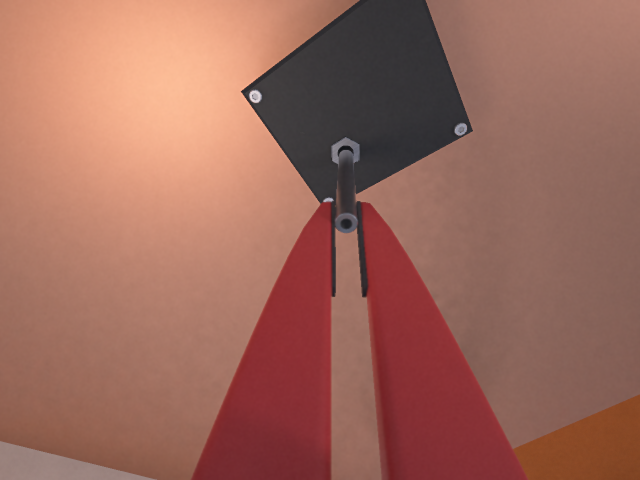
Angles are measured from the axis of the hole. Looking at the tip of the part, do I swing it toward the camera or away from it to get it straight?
Toward
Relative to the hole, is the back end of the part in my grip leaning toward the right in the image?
No
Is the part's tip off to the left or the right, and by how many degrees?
The right, 2°
